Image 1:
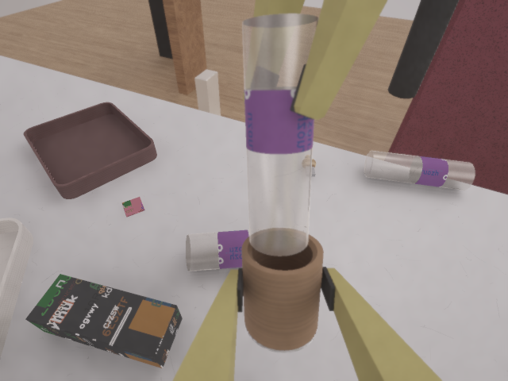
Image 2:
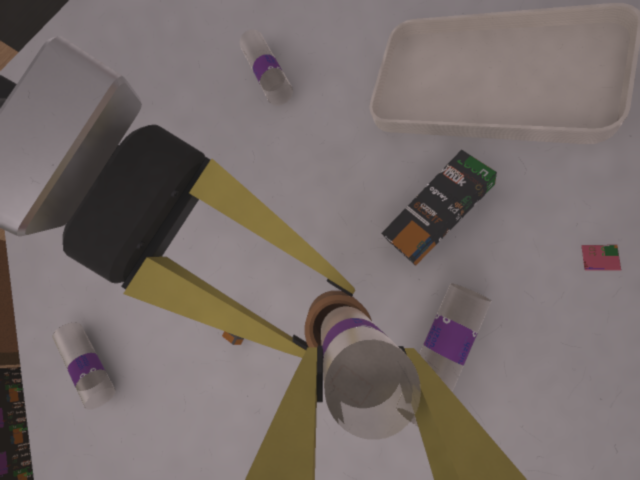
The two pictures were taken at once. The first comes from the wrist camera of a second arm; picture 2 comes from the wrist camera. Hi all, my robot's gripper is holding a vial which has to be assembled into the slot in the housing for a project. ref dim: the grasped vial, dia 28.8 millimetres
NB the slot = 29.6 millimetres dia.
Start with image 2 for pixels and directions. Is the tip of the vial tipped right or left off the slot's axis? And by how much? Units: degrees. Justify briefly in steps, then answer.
Tip at x=346, y=332
50 mm back along its center line: x=355, y=352
If it were straight, that would be at x=354, y=352
The difference has a component of 1.5 px right
At about 2.35 px/mm, that's 1.5 / 2.35 = 0.6 mm
Its back end leans asin(0.6 / 50) = 1° that way, so its tip points left
Answer: 1° left
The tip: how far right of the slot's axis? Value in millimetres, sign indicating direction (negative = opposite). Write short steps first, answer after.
Tip at x=346, y=332, slot at x=338, y=329
Gap along the axis ≈ 1.6 mm
Pushed straight in, it lands at x=346, y=331
Its miss has a component of 7.3 px right
Scale that way ≈ 1.76 px/mm
Offset = 7.3 / 1.76 = 4.1 mm
Answer: +4.1
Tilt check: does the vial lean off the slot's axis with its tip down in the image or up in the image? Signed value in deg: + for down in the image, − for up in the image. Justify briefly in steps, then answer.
Tip at x=346, y=332
50 mm back along its center line: x=355, y=352
If it were straight, that would be at x=354, y=352
The difference has a component of 0.0 px up in the image
At about 2.42 px/mm, that's 0.0 / 2.42 = 0.0 mm
Its back end leans asin(0.0 / 50) = 0° that way
Answer: 0
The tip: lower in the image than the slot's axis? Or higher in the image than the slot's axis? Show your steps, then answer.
Tip at x=346, y=332, slot at x=338, y=329
Gap along the axis ≈ 1.6 mm
Pushed straight in, it lands at x=346, y=331
Its miss has a component of 1.8 px down in the image
Scale that way ≈ 1.8 px/mm
Offset = 1.8 / 1.8 = 1.0 mm
Answer: lower
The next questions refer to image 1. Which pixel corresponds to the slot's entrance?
x=281, y=248
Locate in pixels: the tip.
x=278, y=240
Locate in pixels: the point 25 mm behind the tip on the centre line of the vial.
x=278, y=194
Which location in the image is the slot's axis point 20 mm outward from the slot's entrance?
x=282, y=211
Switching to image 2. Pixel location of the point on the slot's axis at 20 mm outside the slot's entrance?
x=340, y=336
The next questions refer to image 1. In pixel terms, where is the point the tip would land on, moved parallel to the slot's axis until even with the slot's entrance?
x=278, y=243
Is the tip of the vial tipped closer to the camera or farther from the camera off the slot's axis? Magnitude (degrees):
1° closer
